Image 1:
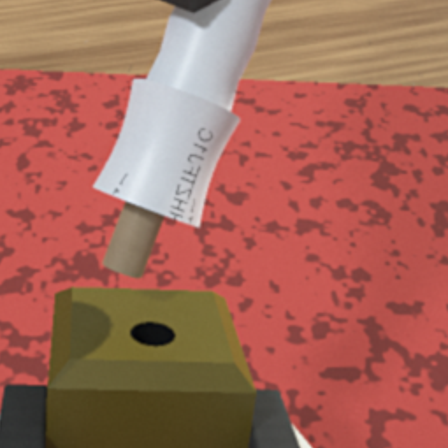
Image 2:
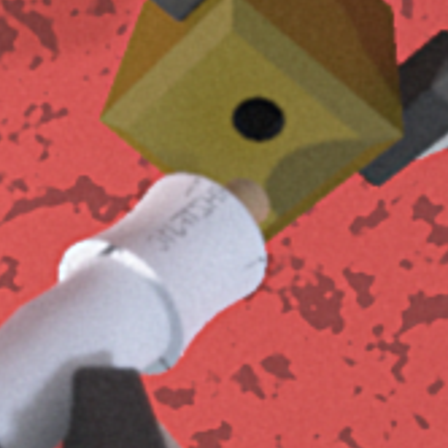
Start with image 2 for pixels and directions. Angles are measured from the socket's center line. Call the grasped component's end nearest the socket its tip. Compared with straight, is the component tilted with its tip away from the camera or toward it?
It's tilted with its tip toward the camera.

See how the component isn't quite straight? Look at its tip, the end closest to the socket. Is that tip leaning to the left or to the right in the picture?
Right

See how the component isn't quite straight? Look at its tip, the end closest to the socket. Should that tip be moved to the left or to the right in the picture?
Left

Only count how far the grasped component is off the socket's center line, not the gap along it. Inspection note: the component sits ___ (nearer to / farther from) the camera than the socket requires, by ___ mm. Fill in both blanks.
Farther from, 6.2 mm
